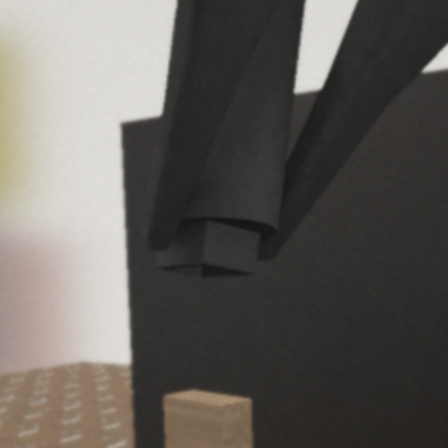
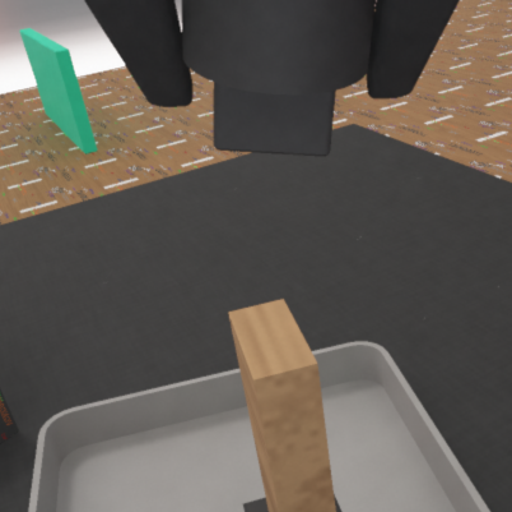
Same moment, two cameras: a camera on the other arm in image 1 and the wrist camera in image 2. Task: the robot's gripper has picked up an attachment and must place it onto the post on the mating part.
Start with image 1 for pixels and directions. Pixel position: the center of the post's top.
[206, 397]

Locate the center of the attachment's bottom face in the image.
[203, 271]

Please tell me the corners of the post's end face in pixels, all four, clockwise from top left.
[163, 395], [193, 390], [251, 399], [221, 405]

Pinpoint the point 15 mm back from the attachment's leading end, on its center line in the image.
[212, 199]

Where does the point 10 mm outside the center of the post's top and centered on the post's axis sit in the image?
[205, 348]

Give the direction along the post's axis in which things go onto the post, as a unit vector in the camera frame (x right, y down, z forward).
[0.02, 0.99, 0.13]

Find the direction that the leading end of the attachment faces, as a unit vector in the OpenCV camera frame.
[-0.12, 0.99, 0.01]

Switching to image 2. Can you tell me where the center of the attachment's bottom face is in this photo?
[272, 127]

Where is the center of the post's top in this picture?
[269, 335]

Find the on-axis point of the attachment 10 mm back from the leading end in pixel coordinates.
[276, 36]

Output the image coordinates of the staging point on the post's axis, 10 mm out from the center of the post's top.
[258, 268]

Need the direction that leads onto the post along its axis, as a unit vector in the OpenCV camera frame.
[0.12, 0.83, 0.55]

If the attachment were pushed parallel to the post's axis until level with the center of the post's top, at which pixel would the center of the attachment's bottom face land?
[296, 307]

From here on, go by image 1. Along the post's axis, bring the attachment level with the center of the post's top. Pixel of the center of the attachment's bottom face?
[207, 391]

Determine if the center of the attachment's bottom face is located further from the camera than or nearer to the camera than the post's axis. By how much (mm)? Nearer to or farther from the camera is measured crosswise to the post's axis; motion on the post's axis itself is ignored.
Further, 7.5 mm

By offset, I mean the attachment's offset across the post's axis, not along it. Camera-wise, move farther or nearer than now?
Nearer

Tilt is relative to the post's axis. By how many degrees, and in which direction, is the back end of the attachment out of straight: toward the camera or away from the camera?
7°, away from the camera

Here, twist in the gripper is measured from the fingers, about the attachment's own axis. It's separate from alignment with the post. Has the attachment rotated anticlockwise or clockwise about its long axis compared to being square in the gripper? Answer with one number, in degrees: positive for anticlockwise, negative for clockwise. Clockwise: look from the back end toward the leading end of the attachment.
0

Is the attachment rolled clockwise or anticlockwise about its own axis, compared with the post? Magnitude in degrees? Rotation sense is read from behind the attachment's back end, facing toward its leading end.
Clockwise, 14°

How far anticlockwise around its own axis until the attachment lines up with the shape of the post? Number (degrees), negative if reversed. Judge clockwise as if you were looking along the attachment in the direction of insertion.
14

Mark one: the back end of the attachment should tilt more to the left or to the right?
left

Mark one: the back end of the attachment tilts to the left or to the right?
right

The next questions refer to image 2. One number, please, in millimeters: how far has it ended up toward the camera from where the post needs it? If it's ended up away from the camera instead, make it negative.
-6.2 mm
